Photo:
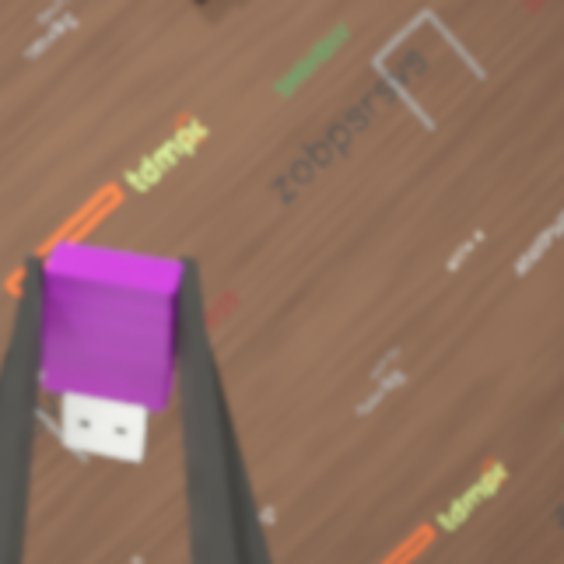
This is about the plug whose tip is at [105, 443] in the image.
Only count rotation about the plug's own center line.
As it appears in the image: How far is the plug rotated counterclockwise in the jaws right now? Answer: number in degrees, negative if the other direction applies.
-13
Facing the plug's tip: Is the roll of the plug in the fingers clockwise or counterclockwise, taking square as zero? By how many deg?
counterclockwise, 13°
